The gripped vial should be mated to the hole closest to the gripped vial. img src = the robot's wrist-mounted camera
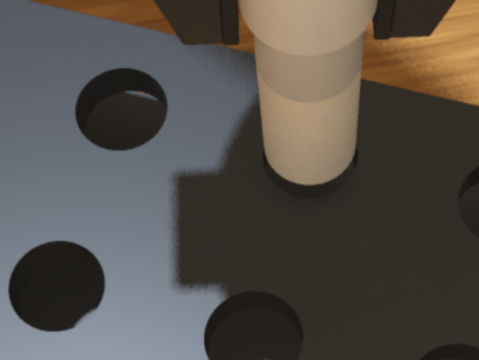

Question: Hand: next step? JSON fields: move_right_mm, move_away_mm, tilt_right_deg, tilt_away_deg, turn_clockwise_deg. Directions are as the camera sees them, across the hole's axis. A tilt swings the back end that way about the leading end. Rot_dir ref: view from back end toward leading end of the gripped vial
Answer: {"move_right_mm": 0.0, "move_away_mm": 0.4, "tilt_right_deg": 0, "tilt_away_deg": 0, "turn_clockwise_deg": 0}
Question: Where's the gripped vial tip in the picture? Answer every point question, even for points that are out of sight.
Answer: [309, 146]
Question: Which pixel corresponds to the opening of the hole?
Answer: [310, 154]
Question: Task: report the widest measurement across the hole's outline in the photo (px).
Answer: 95 px
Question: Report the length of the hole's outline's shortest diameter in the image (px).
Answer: 85 px
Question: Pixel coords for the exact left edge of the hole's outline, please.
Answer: [262, 155]
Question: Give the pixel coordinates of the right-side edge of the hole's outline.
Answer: [357, 153]
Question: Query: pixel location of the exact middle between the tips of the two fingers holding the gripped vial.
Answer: [305, 25]
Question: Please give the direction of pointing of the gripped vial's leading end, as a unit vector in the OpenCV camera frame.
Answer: [0.04, 0.27, 0.96]
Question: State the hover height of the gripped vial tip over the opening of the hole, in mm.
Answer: 4 mm
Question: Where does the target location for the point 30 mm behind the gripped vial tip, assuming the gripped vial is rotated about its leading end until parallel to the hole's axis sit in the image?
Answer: [308, 42]
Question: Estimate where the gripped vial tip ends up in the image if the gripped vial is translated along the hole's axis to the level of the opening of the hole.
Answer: [309, 156]
